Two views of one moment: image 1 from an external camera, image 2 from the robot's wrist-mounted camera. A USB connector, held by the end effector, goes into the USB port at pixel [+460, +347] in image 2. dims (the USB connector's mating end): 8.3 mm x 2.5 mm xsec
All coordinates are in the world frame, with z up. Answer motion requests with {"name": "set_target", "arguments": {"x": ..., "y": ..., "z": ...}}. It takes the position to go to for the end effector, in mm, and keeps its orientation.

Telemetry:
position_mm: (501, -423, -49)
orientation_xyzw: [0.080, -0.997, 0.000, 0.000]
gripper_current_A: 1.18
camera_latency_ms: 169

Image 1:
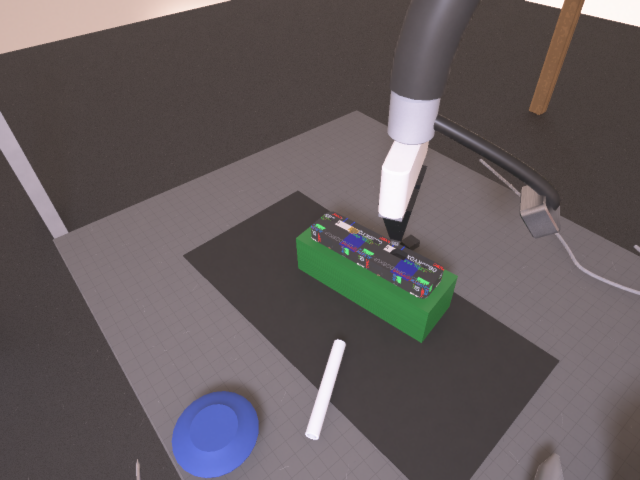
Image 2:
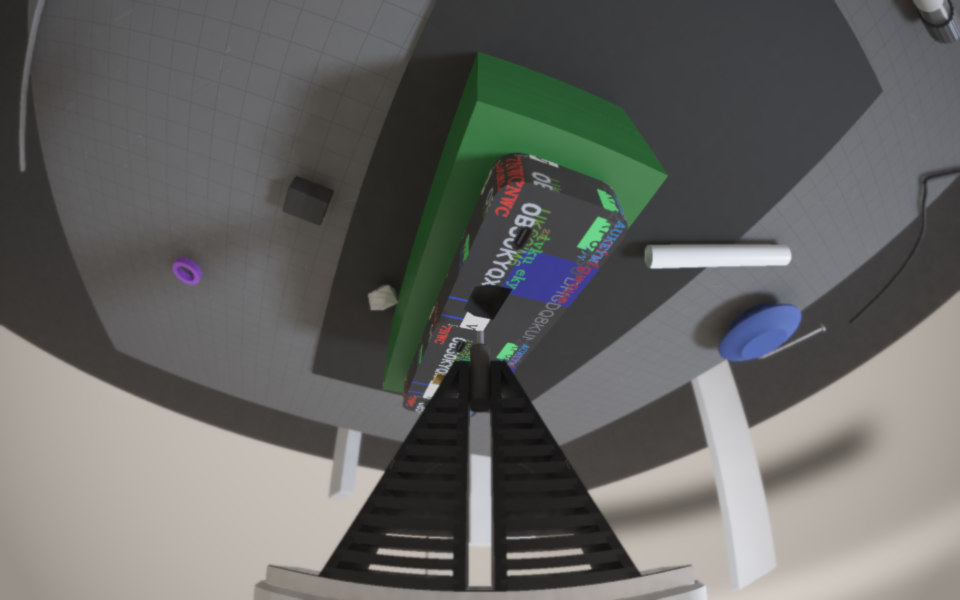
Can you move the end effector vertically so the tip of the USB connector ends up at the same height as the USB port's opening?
{"name": "set_target", "arguments": {"x": 501, "y": -423, "z": -59}}
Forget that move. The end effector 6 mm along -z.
{"name": "set_target", "arguments": {"x": 501, "y": -423, "z": -55}}
